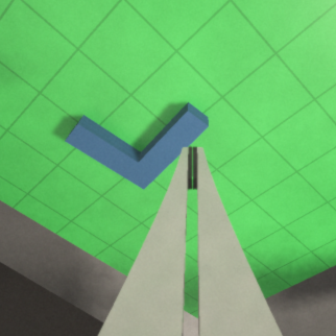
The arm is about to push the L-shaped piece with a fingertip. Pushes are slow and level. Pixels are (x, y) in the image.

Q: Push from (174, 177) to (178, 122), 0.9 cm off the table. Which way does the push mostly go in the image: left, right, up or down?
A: up

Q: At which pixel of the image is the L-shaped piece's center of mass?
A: (140, 147)

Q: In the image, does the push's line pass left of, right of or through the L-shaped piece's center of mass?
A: Right of it

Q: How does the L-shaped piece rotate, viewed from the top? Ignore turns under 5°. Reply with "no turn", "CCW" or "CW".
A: CCW
